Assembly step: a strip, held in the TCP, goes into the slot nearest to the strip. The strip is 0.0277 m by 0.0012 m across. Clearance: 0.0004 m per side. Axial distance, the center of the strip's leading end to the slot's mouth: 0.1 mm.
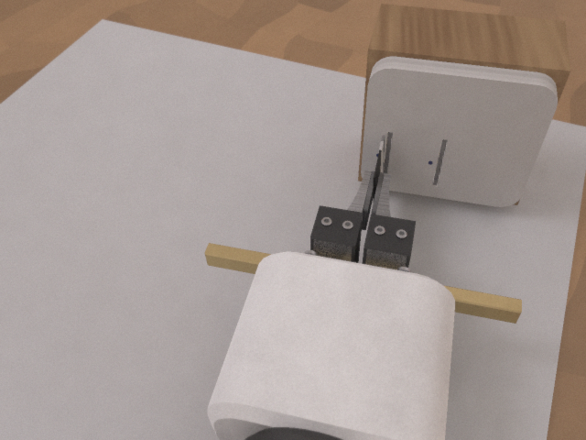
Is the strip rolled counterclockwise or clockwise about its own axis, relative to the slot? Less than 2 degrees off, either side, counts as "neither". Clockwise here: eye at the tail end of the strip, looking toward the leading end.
Counterclockwise
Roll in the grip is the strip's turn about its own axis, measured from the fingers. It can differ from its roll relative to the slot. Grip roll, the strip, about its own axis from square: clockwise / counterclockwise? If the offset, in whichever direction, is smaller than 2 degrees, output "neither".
Counterclockwise
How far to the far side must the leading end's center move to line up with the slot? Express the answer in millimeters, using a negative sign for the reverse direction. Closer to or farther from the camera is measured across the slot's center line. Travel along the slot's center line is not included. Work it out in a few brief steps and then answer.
Leading end at (382, 158), slot at (387, 156)
Gap along the axis ≈ 0.1 mm
Pushed straight in, it lands at (382, 158)
Its miss has a component of 2.5 px to the far side
Scale that way ≈ 1.6 px/mm
Offset = 2.5 / 1.6 = 1.6 mm
=> -1.6
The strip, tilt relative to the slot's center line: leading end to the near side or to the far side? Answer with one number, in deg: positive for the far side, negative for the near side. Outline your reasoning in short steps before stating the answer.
Leading end at (382, 158)
10 mm back along its center line: (379, 173)
If it were straight, that would be at (379, 173)
The difference has a component of 0.0 px to the far side
At about 1.59 px/mm, that's 0.0 / 1.59 = 0.0 mm
Its tail end leans asin(0.0 / 10) = 0° that way
=> 0
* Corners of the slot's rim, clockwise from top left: (388, 132), (392, 133), (386, 178), (382, 177)
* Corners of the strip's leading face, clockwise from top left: (382, 135), (384, 135), (383, 179), (381, 179)
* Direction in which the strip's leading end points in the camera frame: [0.24, -0.74, 0.63]
